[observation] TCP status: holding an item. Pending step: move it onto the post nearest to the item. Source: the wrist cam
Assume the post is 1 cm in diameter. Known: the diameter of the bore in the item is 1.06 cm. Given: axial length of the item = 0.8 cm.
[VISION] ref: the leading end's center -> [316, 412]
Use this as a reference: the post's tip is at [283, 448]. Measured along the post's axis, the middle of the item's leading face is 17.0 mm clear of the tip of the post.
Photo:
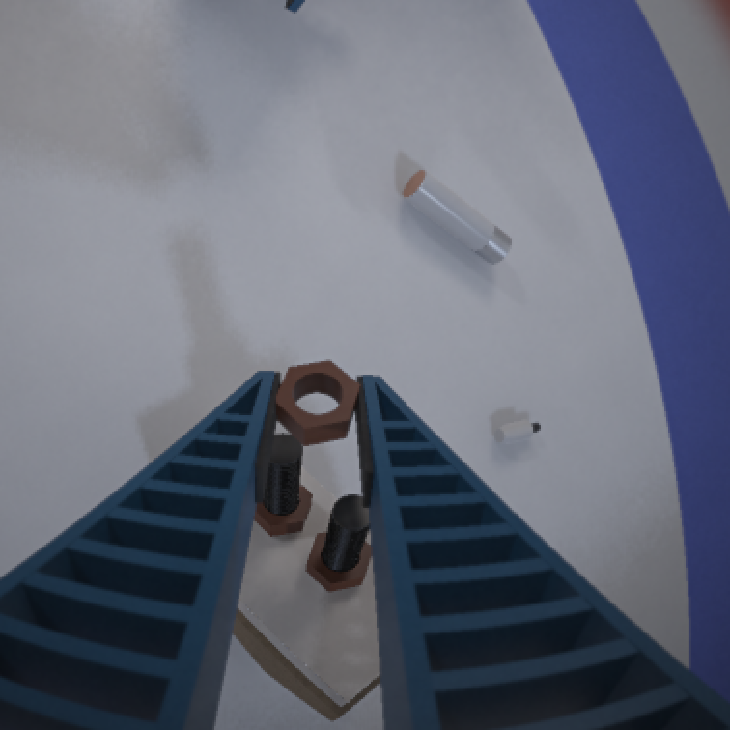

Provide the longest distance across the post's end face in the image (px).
39 px
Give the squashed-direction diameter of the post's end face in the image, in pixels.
32 px
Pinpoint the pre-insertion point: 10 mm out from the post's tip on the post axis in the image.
[283, 426]
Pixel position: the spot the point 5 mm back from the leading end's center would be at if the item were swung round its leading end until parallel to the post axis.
[318, 399]
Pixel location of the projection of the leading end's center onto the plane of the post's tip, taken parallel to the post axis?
[312, 451]
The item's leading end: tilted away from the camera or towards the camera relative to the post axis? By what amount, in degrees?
away, 5°
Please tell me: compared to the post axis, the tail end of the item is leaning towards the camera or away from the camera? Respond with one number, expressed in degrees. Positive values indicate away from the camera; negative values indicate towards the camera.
-5
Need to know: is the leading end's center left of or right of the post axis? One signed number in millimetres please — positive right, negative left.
7.2
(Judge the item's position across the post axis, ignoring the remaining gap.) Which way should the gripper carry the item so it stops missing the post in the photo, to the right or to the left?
It should carry it to the left.
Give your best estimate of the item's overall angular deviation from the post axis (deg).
6°
